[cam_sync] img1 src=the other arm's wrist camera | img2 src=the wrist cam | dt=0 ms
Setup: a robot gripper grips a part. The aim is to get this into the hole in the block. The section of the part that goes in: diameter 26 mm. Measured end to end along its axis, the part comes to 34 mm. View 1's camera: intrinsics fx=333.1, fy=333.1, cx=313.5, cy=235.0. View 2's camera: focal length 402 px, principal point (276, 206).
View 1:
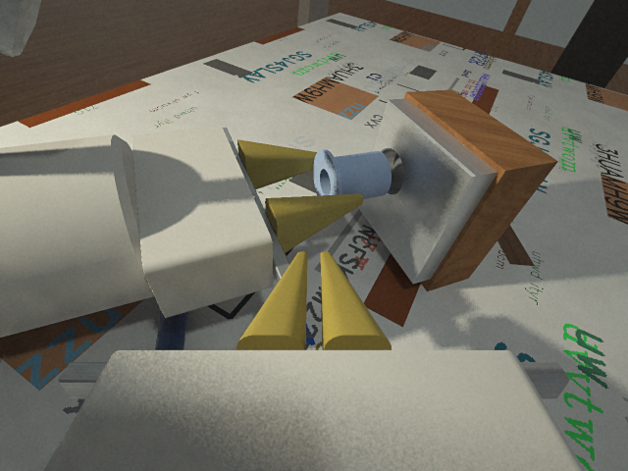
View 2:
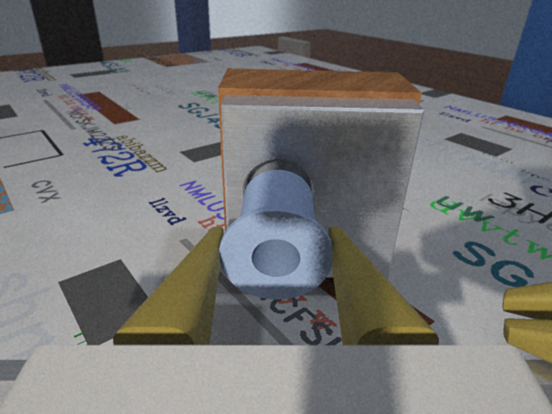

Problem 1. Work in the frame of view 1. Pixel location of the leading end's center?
(378, 173)
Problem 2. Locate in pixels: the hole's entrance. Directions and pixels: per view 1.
(388, 172)
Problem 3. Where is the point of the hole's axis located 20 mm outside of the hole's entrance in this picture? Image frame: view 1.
(359, 176)
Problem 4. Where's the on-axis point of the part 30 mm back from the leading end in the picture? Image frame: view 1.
(331, 181)
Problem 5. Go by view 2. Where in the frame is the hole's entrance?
(278, 191)
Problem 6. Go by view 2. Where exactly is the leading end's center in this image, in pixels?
(278, 200)
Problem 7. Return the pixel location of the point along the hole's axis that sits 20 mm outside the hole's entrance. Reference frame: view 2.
(278, 219)
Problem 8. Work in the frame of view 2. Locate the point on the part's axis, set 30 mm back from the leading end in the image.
(276, 250)
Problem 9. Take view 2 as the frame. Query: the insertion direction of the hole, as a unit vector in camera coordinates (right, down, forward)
[0.00, -0.51, 0.86]
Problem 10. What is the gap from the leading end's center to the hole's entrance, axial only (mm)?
7 mm
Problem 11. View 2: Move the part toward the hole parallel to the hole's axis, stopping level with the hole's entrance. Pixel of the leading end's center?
(278, 191)
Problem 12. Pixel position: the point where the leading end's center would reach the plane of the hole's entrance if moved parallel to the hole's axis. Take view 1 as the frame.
(388, 172)
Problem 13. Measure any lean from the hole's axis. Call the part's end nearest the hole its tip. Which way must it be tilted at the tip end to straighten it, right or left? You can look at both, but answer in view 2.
left
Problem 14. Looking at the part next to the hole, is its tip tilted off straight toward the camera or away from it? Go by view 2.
Its tip is tilted off toward the camera.
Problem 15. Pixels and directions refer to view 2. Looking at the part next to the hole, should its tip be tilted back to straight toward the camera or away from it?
Its tip should be tilted back away from the camera.
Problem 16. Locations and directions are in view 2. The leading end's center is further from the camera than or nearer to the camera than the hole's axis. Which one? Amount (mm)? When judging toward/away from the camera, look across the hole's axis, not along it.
0 mm
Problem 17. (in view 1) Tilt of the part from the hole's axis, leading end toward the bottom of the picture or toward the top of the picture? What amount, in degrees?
Up, 1°
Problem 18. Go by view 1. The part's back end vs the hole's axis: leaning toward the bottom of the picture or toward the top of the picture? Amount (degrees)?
Down, 1°
